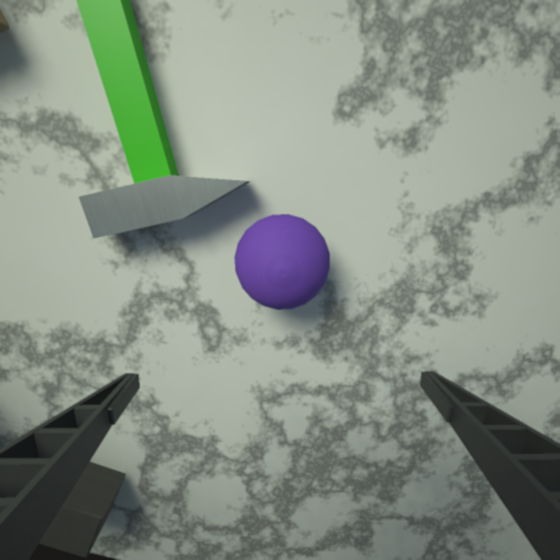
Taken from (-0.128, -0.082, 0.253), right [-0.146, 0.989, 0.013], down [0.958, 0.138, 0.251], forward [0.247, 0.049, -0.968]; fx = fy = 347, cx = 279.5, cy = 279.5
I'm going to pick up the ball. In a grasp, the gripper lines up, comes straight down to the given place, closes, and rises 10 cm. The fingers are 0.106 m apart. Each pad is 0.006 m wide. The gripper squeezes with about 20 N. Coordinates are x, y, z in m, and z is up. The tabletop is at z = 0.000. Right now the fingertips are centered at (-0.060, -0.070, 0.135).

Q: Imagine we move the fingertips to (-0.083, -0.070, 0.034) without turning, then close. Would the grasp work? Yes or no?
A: Yes
